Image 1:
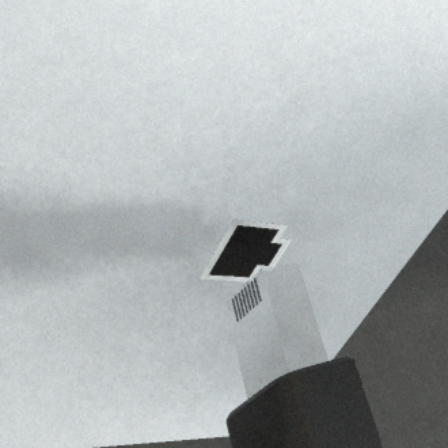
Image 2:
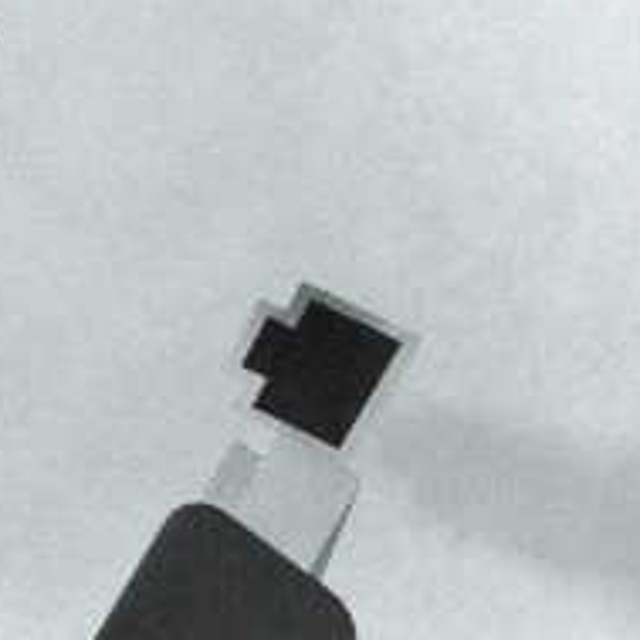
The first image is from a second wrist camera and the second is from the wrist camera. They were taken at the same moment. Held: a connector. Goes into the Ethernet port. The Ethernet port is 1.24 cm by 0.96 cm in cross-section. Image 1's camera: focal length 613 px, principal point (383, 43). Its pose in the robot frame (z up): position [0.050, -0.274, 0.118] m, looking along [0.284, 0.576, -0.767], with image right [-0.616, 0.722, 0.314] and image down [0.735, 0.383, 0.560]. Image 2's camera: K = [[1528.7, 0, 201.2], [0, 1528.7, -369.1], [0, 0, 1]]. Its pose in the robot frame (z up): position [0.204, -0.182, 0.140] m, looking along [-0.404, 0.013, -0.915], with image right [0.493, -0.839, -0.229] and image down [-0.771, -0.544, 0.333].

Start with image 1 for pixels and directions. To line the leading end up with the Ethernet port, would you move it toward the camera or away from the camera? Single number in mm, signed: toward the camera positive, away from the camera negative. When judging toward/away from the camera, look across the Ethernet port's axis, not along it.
-4
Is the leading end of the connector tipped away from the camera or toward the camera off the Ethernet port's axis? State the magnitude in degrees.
17° toward
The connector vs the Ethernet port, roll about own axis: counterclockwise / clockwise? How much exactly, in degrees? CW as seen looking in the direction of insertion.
2° clockwise
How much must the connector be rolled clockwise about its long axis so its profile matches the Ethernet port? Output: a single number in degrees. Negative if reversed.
-2
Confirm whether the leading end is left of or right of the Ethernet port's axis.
Right
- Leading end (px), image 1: (261, 282)
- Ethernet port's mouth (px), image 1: (243, 252)
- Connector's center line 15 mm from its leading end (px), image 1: (289, 385)
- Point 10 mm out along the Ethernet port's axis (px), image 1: (252, 305)
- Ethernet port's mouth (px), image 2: (325, 375)
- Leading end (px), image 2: (286, 511)
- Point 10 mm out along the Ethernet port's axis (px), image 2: (303, 487)
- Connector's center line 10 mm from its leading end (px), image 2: (242, 603)
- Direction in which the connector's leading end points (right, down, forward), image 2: [0.34, -0.05, 0.94]
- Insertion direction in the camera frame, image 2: [0.23, -0.33, 0.91]
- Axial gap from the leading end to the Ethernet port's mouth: 9 mm
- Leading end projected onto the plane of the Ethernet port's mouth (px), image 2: (307, 410)
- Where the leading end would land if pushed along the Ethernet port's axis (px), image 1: (252, 235)
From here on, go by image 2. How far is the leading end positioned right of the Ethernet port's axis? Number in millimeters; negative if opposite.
-1
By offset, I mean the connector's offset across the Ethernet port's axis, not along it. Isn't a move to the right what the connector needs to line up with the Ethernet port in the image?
Yes
